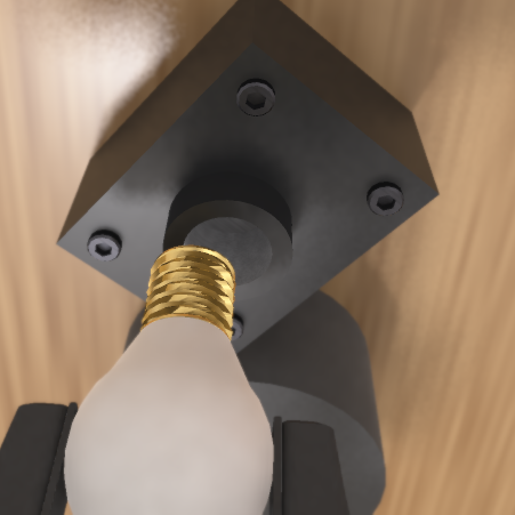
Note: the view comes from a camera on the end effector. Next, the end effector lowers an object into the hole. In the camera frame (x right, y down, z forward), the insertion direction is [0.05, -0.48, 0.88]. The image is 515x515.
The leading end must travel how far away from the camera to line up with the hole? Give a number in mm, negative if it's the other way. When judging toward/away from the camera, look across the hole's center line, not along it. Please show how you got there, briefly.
Leading end at x=194, y=271, hole at x=227, y=252
Gap along the axis ≈ 2.4 mm
Pushed straight in, it lands at x=195, y=259
Its miss has a component of 10.4 px away from the camera
Scale that way ≈ 5.42 px/mm
Offset = 10.4 / 5.42 = 1.9 mm
=> -1.9

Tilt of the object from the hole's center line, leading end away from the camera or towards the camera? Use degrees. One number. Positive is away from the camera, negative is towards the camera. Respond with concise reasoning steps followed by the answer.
If it were straight, the object would be seen about 43° from end-on
It's seen about 50° from end-on
Its tail end leans 50 - 43 = 7° away from the camera, so its leading end points towards the camera
=> -7
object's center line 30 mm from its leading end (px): x=165, y=494
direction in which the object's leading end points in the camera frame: [0.06, -0.59, 0.80]
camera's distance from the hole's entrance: 10.5 cm
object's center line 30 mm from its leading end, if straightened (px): x=166, y=473
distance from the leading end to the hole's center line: 4.8 mm
